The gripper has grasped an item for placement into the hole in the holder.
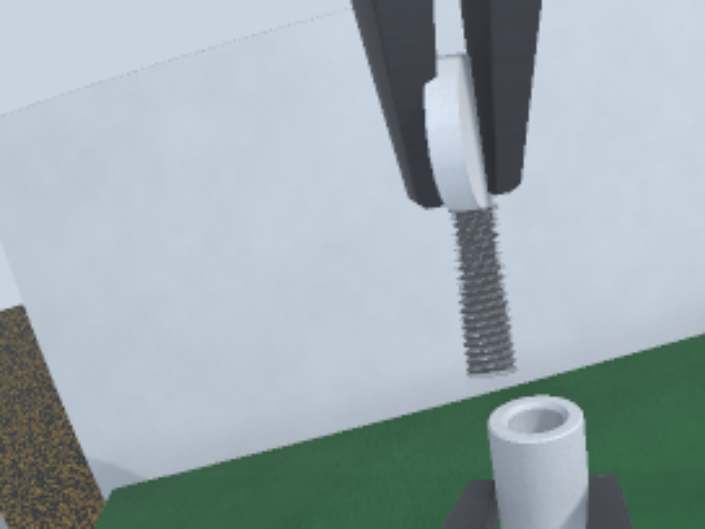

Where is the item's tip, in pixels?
[492, 373]
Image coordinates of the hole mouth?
[535, 417]
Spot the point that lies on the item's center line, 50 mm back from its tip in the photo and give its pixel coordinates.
[462, 110]
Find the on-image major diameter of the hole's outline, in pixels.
57 px
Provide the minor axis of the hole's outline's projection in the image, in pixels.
27 px
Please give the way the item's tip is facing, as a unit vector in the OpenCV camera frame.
[0.11, 0.99, 0.05]
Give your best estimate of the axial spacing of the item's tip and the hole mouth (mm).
3.2 mm
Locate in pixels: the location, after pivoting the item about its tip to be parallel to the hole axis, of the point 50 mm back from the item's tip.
[464, 113]
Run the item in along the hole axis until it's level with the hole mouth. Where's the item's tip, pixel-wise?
[493, 388]
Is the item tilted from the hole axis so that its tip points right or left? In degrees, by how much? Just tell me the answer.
right, 1°
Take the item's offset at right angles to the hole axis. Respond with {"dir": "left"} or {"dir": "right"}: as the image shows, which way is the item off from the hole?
{"dir": "left"}
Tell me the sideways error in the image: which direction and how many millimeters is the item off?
Left, 7.0 mm
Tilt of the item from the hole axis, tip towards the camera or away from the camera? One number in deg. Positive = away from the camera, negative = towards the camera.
-18
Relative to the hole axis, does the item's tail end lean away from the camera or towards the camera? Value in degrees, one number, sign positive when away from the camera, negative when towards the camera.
18
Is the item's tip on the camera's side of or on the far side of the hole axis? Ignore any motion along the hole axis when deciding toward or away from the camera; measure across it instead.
far side
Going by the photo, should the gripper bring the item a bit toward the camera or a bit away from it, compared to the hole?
A bit toward the camera, 13.3 mm.
